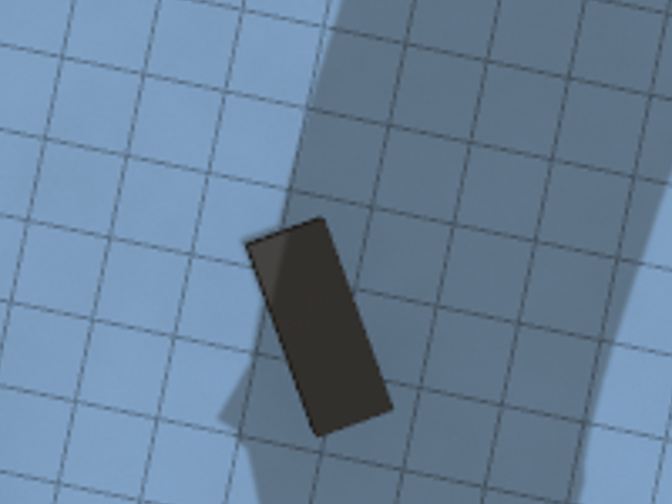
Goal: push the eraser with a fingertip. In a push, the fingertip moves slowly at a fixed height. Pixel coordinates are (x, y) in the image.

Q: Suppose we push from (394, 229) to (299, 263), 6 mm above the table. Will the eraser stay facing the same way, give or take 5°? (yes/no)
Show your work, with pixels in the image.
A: In the image, it goes mostly left.
The center of mass is at (318, 325).
The push's line passes above the center of mass.
Pushing left, above the center of mass, turns it counterclockwise.
Answer: no
